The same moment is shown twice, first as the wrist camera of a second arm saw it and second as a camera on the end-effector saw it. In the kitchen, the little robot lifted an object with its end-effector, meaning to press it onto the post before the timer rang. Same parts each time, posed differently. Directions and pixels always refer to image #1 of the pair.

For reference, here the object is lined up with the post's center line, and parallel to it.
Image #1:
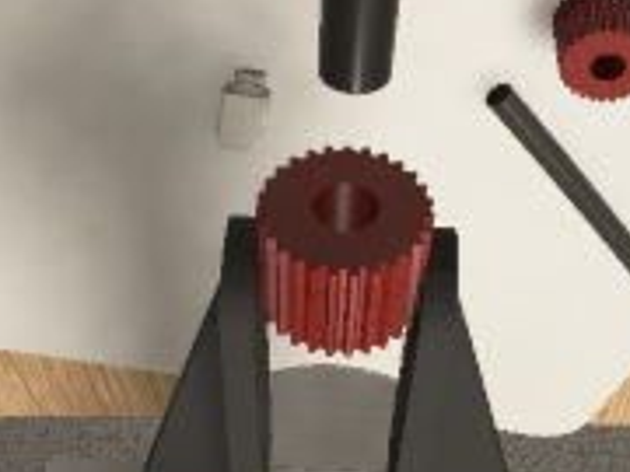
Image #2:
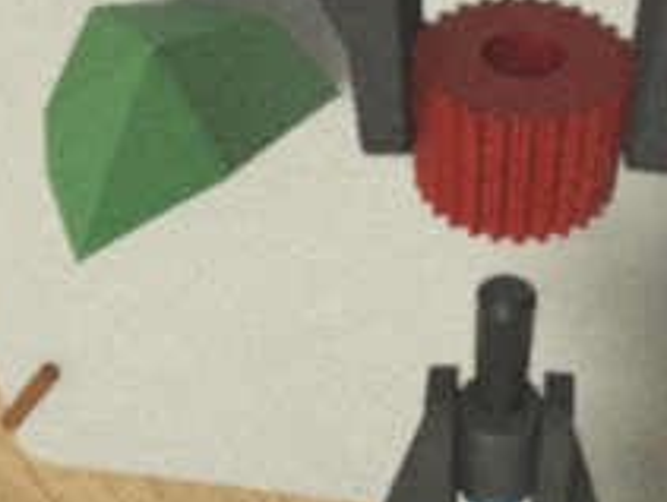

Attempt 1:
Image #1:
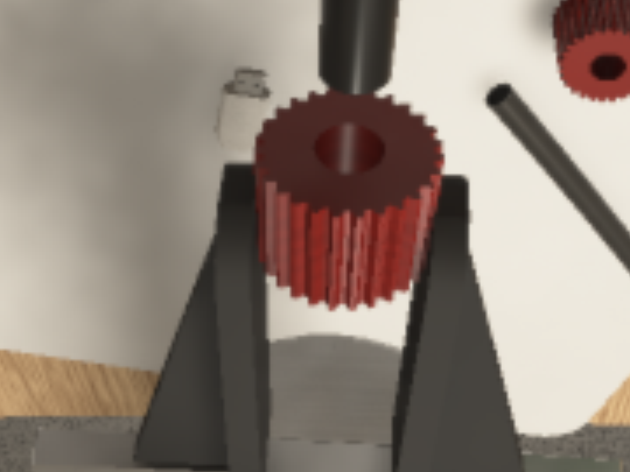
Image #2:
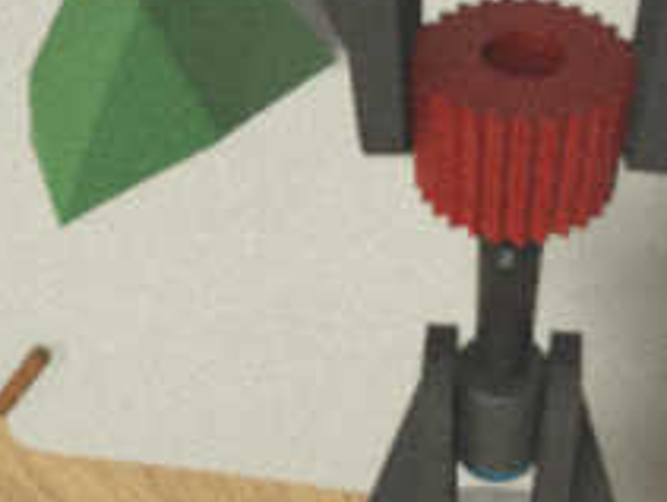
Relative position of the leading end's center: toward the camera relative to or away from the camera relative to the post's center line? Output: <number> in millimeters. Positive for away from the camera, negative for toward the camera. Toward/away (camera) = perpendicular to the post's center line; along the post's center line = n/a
-0.1
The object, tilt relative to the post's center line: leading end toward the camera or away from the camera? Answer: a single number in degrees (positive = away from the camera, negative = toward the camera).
0
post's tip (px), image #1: [354, 79]
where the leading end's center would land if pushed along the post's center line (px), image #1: [354, 80]

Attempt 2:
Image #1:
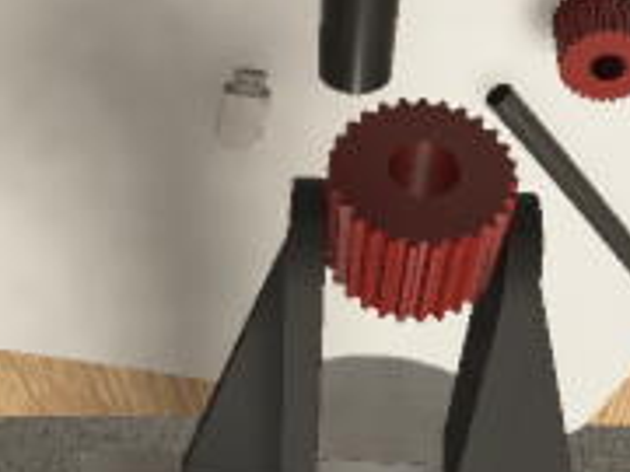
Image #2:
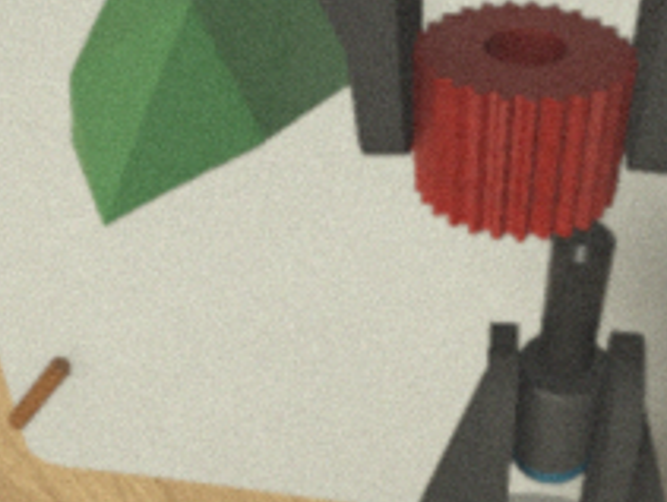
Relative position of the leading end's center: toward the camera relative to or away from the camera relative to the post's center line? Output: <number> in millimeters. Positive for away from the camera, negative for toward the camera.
-2.6
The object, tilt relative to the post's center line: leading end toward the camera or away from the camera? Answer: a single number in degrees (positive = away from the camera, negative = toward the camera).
-7
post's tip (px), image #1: [354, 79]
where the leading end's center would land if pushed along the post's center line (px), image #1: [433, 102]

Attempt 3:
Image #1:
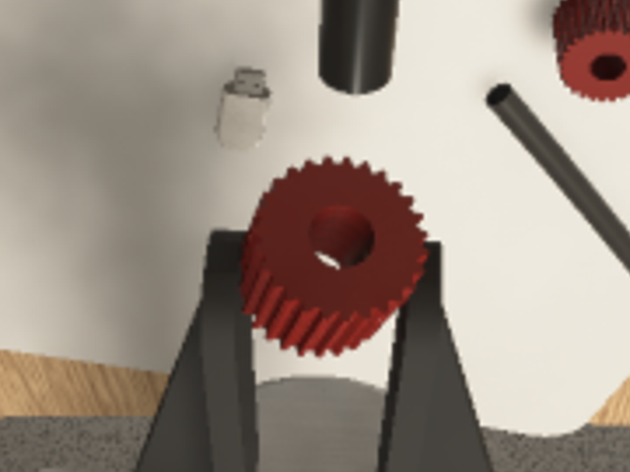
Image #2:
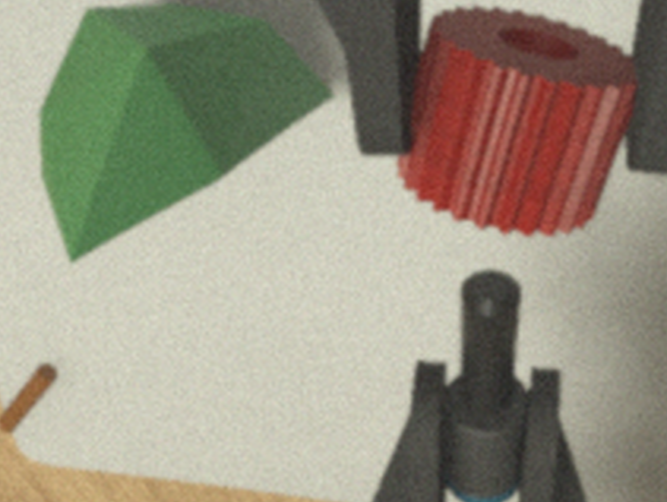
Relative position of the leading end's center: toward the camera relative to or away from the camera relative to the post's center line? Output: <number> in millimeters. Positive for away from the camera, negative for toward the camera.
-4.1
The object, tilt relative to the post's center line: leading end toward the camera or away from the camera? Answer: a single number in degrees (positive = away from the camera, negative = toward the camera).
-18
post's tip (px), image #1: [354, 79]
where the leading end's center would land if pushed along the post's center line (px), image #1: [350, 102]

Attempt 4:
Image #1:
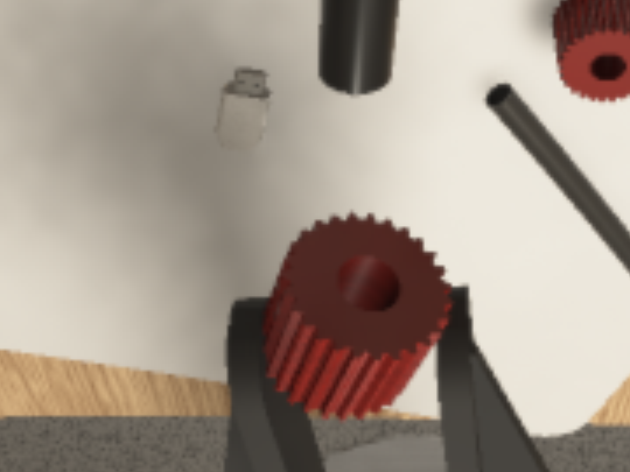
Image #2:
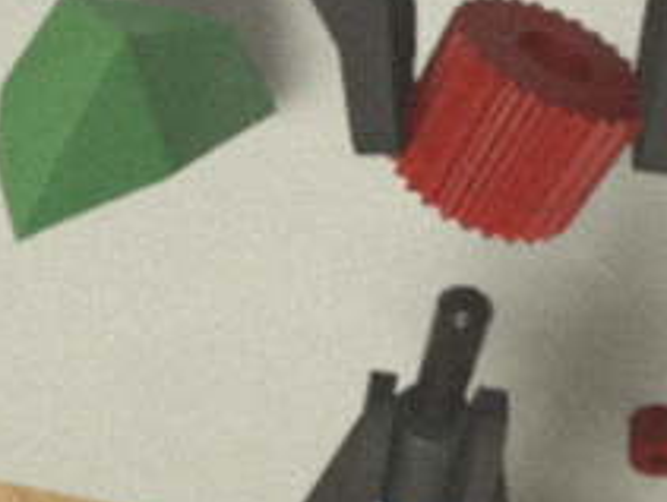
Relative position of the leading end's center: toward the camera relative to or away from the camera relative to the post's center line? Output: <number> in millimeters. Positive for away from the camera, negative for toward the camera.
-6.9
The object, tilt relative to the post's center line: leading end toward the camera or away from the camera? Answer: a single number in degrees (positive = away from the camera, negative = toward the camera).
-4
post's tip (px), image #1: [354, 79]
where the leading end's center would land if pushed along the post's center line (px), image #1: [385, 121]
